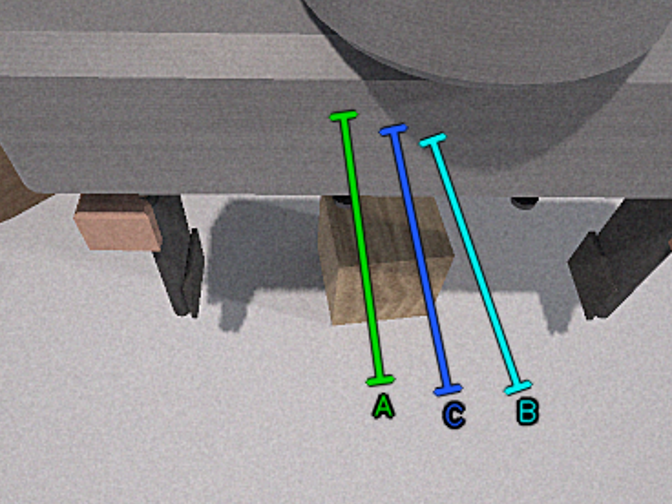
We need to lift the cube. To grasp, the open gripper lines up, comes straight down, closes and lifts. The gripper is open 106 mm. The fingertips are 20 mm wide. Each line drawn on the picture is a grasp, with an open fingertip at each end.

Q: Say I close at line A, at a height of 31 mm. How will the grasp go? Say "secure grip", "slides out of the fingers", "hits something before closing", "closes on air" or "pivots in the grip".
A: secure grip
